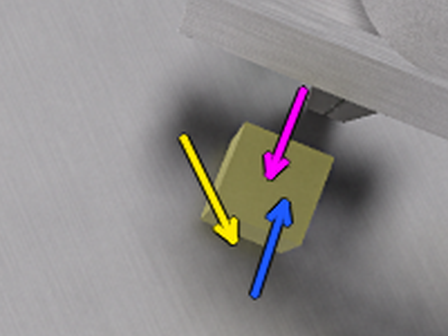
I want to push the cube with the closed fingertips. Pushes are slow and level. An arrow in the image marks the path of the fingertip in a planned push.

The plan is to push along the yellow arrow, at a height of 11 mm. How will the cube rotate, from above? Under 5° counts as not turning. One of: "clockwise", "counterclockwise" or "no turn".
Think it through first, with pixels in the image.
The push goes from (183, 137) to (233, 240).
In the image, it goes mostly down.
The center of mass is at (264, 189).
The push's line passes left of the center of mass.
Pushing down, left of the center of mass, turns it counterclockwise.
Answer: counterclockwise
